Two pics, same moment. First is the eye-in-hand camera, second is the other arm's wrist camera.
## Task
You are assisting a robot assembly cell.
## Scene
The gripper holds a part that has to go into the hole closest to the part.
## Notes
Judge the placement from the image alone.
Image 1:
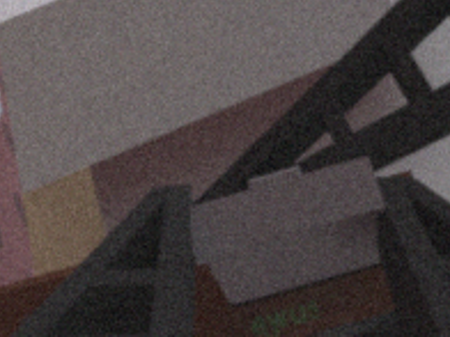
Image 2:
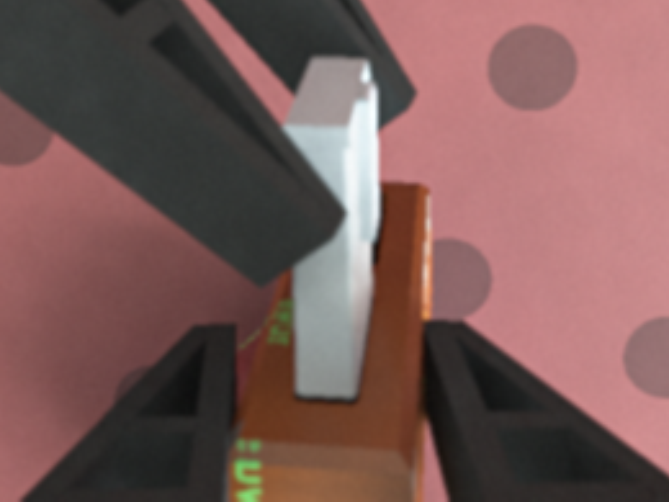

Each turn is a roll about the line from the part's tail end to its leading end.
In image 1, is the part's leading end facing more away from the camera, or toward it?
Away
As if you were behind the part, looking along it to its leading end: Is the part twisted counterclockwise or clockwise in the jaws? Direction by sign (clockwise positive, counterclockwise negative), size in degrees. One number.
-11
